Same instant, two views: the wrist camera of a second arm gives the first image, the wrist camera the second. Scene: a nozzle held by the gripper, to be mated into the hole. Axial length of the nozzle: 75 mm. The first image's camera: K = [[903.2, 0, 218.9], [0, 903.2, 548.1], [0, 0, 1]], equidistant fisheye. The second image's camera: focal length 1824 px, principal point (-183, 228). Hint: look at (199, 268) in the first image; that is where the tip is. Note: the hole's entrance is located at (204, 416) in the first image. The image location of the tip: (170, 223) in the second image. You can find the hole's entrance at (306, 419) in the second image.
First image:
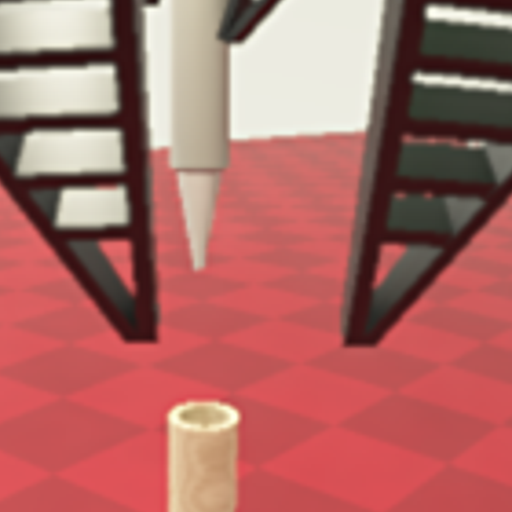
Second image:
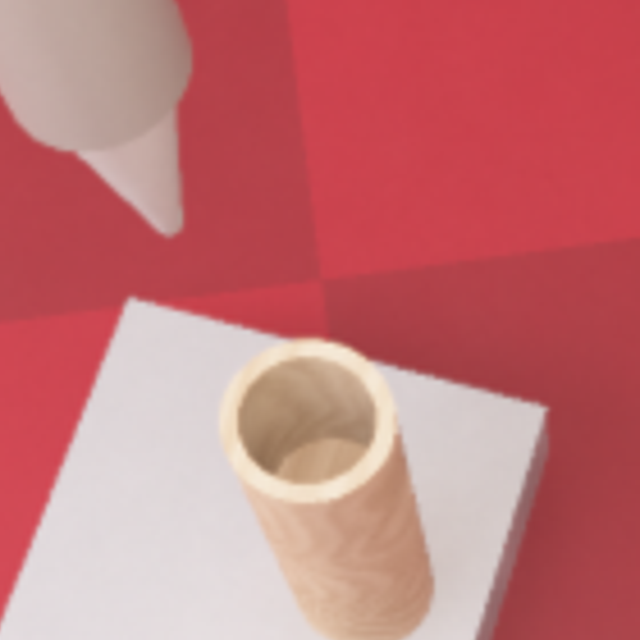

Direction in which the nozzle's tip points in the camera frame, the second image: [0.37, 0.45, 0.81]
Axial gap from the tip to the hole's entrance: 31 mm
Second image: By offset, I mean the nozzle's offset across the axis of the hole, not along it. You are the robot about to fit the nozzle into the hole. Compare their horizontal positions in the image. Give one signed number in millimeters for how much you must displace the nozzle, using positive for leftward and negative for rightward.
-4 mm
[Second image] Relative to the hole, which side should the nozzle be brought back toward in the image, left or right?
Right
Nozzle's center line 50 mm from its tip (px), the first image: (200, 30)
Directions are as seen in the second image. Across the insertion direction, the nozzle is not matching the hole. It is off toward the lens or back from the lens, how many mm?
Back from the lens, 6 mm.
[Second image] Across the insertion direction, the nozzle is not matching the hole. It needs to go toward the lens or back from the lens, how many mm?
Toward the lens, 6 mm.
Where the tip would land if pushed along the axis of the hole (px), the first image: (197, 403)
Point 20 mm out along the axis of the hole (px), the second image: (273, 327)
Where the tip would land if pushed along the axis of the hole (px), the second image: (235, 380)
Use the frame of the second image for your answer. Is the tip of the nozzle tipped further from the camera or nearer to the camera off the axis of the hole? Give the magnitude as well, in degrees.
Nearer, 1°
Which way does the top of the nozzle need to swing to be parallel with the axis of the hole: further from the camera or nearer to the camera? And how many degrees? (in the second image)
Nearer, 1°
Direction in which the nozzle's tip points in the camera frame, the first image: [-0.01, 0.87, 0.50]
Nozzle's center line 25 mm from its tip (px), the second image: (84, 42)
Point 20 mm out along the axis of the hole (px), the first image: (205, 327)
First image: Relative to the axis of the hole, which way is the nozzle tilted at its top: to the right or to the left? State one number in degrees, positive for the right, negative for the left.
-1
